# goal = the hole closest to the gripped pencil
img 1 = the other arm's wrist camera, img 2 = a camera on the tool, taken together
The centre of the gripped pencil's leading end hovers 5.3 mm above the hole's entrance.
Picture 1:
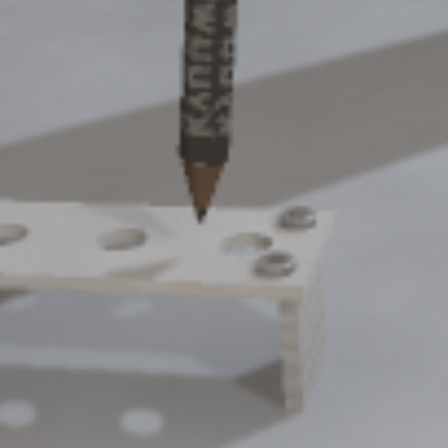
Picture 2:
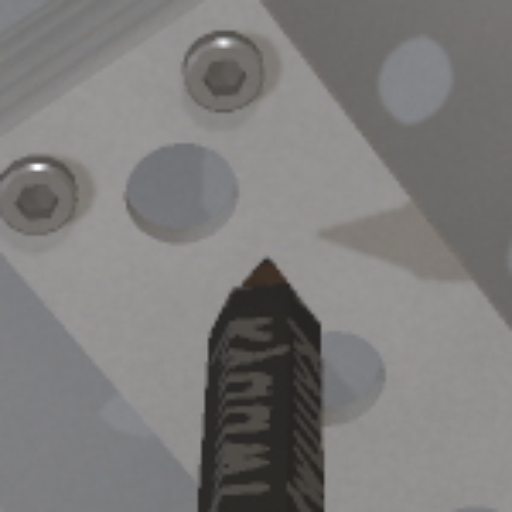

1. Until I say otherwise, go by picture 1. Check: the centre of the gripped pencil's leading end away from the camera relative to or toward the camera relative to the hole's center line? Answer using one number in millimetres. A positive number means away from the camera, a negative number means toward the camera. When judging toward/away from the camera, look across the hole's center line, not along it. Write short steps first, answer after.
Picture 1: leading end at (200, 222), hole at (245, 244)
Picture 2: leading end at (266, 262), hole at (181, 194)
Let g be the gap along the axis, d the offset away from picture 1's camera, and s the offset to the right in picture 1
s ≈ -7.1 mm
In picture 1 it looks 4.2 mm out along the axis: 0.91 g + 0.42 d + 0.01 s = 4.2
In picture 2 it looks 5.8 mm across the axis (right is positive): -0.73 d - 0.69 s = 5.8
Solving: g = 5.3 mm, d = -1.2 mm
So: -1.2

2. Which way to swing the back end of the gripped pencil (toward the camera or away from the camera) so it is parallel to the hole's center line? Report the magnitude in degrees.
toward, 1°

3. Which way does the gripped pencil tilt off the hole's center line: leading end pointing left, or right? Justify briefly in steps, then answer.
Leading end at (200, 222)
30 mm back along its center line: (209, 46)
If it were straight, that would be at (186, 48)
The difference has a component of 23.1 px right
At about 6.35 px/mm, that's 23.1 / 6.35 = 3.6 mm
Its back end leans asin(3.6 / 30) = 7° that way, so its leading end points left
So: left
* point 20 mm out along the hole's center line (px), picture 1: (237, 132)
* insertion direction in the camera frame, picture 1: [0.06, 0.93, 0.36]
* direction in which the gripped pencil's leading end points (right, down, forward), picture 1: [-0.06, 0.94, 0.33]
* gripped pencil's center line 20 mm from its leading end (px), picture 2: (263, 388)
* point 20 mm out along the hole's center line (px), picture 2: (200, 325)
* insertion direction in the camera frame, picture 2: [-0.11, -0.35, 0.93]
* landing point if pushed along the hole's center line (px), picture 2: (260, 229)
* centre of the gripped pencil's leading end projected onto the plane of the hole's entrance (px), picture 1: (202, 251)
